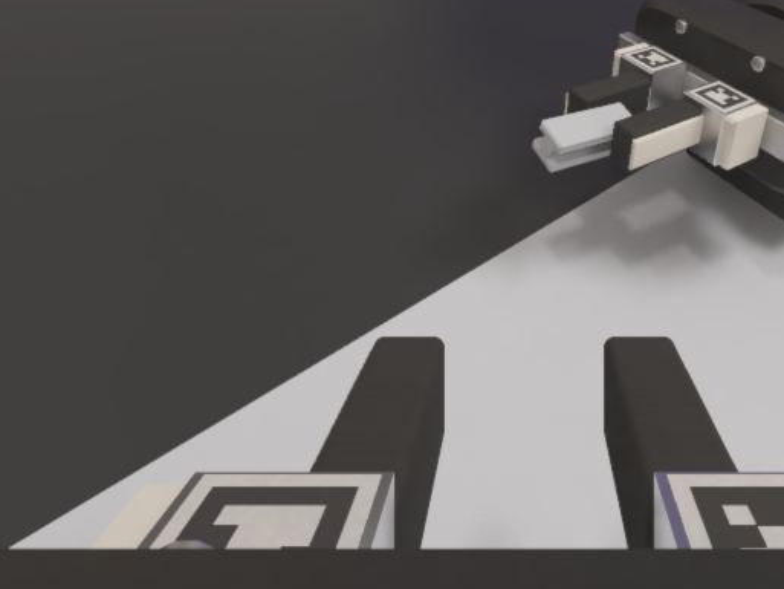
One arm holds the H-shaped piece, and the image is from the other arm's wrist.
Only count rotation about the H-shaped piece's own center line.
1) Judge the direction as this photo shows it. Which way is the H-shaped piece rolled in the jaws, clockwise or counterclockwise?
clockwise
